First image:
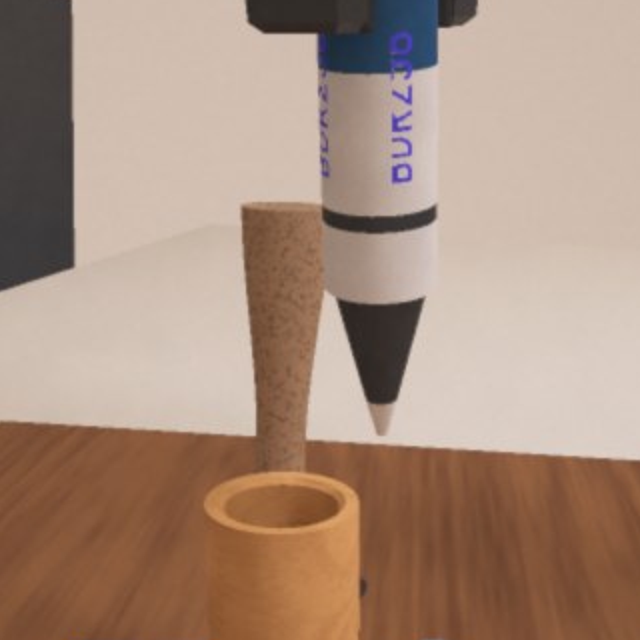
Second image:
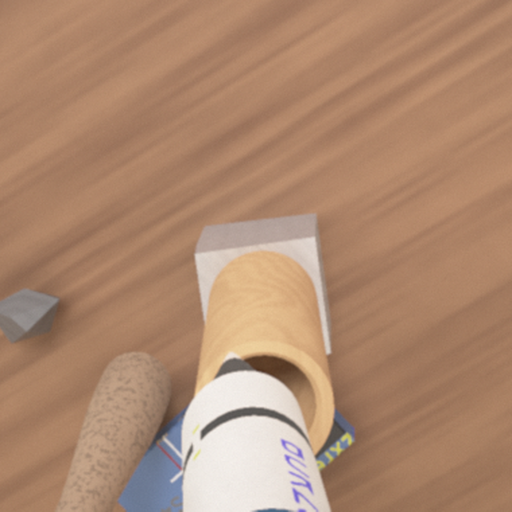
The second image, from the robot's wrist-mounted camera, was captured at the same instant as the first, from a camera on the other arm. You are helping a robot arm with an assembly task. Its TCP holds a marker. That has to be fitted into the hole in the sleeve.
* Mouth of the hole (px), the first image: x=281, y=501
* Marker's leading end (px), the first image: x=381, y=434
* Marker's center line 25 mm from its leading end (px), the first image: x=380, y=296
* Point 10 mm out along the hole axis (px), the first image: x=280, y=449
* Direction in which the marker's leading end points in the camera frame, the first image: [0.04, 0.93, 0.37]
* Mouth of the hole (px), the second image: x=263, y=409
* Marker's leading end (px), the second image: x=231, y=357
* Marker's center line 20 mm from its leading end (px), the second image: x=239, y=409
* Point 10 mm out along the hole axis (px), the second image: x=263, y=436
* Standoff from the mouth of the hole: 15 mm
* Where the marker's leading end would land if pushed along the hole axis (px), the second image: x=234, y=321
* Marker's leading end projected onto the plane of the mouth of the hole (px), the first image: x=381, y=515
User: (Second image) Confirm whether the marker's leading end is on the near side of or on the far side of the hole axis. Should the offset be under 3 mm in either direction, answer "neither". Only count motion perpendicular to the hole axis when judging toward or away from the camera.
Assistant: Near side
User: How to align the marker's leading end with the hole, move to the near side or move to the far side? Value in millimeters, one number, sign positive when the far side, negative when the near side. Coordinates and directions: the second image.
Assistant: 18
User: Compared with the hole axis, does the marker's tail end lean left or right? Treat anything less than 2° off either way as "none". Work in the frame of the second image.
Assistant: Right
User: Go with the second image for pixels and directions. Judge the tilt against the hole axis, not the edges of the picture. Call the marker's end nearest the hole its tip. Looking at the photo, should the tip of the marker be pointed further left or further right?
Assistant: It should be pointed further right.
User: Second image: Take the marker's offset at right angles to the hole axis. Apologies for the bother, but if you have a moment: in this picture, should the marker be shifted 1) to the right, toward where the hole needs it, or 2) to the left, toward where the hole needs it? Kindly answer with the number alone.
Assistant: 1
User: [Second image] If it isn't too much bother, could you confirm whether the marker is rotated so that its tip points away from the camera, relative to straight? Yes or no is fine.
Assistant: Yes
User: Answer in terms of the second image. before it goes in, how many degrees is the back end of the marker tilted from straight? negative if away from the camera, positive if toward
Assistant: +3°
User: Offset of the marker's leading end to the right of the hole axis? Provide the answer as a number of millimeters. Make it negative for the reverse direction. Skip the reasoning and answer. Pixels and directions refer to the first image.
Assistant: 18
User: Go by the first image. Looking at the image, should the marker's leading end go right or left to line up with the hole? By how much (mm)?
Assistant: 18 mm left
